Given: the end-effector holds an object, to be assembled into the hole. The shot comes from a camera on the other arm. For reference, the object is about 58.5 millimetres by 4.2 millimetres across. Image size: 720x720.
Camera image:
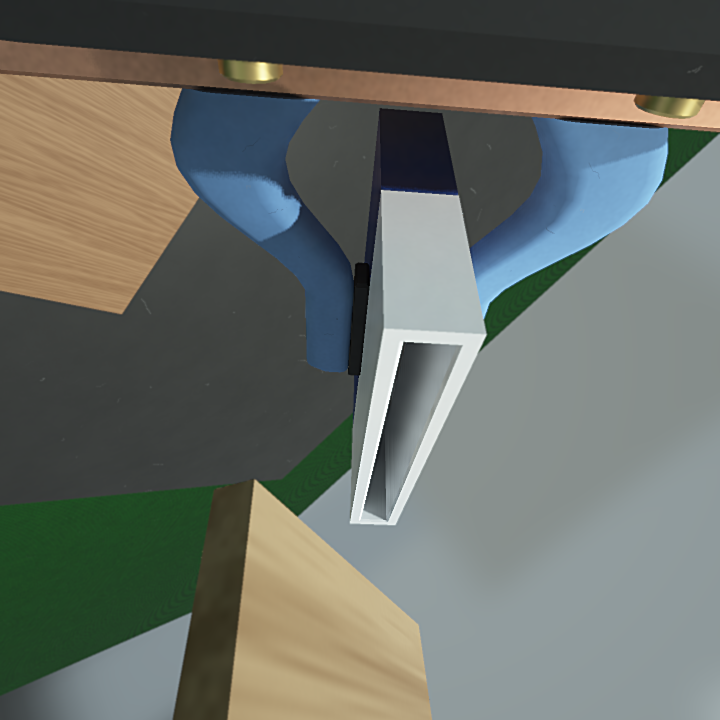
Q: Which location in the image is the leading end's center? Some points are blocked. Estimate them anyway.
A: (350, 578)

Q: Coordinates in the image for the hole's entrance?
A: (391, 465)

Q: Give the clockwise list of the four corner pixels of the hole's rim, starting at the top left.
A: (403, 344), (458, 347), (386, 521), (360, 520)

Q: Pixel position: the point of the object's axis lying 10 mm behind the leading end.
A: (354, 666)

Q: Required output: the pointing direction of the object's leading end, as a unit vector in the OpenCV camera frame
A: [-0.07, -0.71, 0.70]

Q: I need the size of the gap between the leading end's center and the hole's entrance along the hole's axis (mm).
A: 15 mm

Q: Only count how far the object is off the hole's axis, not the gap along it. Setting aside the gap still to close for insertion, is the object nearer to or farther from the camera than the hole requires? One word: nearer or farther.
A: farther

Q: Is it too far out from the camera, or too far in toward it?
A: Too far out from the camera, 2 mm.

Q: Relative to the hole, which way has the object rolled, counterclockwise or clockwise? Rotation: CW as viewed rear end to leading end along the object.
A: counterclockwise

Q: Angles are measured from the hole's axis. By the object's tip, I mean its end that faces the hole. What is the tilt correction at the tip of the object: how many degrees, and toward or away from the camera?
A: 8° toward the camera
